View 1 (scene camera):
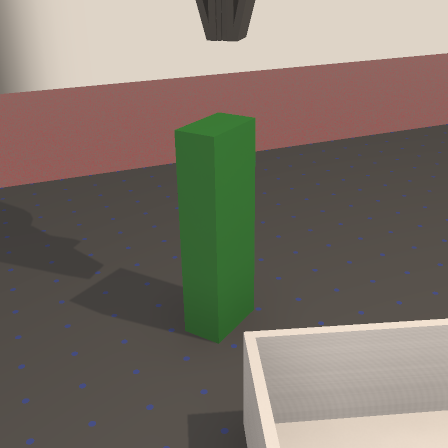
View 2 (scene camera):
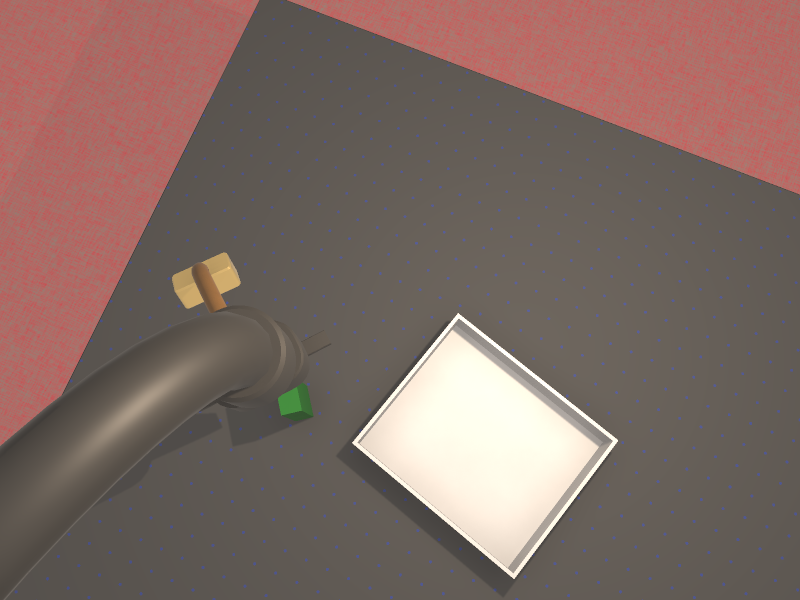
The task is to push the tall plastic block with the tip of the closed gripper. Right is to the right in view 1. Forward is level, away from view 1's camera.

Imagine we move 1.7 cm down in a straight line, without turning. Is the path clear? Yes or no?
Yes
